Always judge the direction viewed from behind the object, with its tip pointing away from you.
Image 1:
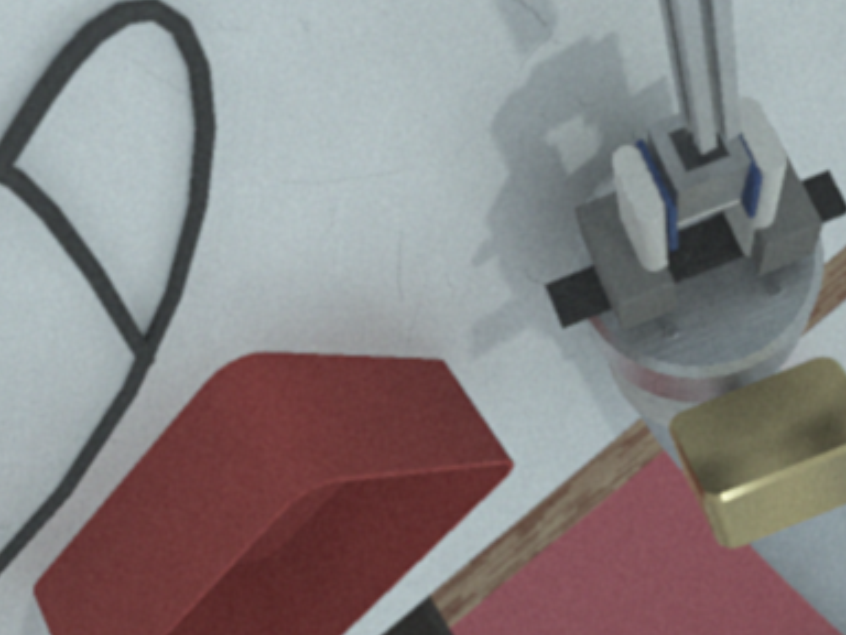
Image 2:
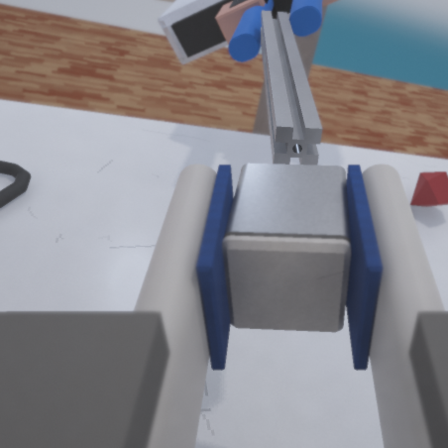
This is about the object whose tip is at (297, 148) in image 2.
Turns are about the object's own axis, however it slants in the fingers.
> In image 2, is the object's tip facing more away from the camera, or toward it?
Toward

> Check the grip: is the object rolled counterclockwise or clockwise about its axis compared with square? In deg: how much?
28 deg counterclockwise

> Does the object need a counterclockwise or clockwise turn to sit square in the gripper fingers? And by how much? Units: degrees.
28 deg clockwise

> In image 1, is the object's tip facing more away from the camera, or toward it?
Away
